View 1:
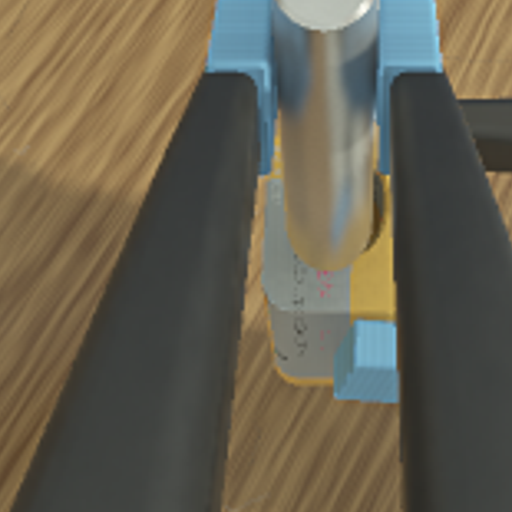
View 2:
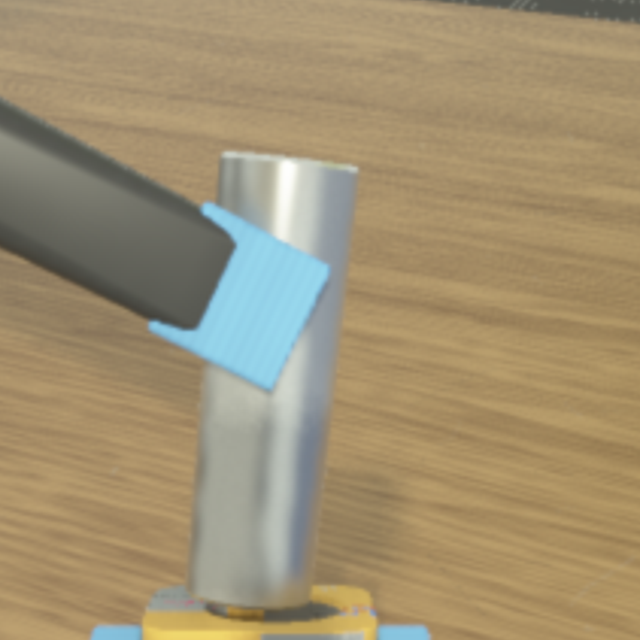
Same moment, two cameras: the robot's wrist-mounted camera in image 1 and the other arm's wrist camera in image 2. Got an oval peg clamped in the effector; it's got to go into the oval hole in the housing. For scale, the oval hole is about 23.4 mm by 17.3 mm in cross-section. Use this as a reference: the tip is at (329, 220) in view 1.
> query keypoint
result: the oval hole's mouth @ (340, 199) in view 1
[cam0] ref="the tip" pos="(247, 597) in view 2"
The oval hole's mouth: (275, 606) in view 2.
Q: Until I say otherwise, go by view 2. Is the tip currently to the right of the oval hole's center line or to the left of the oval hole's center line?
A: left
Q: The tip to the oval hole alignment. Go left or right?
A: right
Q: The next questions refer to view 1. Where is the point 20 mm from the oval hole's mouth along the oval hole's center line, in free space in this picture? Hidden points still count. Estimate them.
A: (338, 151)
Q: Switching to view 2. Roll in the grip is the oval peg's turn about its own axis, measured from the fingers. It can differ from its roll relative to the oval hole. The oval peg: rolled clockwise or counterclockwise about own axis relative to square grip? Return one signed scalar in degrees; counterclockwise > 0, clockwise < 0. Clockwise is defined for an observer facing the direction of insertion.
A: 0
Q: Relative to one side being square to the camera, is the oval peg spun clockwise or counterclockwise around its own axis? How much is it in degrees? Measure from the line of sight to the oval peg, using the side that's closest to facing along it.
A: 0 degrees
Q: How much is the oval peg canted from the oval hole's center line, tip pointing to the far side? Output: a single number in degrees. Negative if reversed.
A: 1
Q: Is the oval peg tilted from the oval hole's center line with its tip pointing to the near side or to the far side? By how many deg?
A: 1 degree to the far side
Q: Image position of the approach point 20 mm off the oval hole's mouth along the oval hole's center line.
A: (275, 495)
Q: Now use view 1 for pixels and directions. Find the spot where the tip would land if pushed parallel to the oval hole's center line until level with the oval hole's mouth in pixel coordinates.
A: (329, 223)
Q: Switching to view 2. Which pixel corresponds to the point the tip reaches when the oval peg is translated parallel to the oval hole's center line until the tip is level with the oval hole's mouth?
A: (247, 603)
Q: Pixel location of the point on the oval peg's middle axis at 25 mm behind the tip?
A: (261, 457)
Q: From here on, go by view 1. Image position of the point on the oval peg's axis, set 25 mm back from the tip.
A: (327, 147)
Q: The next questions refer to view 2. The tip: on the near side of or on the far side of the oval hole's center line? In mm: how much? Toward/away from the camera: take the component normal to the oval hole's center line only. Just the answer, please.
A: 2.1 mm to the far side
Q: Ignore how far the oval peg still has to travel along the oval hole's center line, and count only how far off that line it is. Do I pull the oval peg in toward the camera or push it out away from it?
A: Pull it in toward the camera, 2.1 mm.
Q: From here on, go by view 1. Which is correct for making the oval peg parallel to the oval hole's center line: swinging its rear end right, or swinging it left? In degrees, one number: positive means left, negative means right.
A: 1
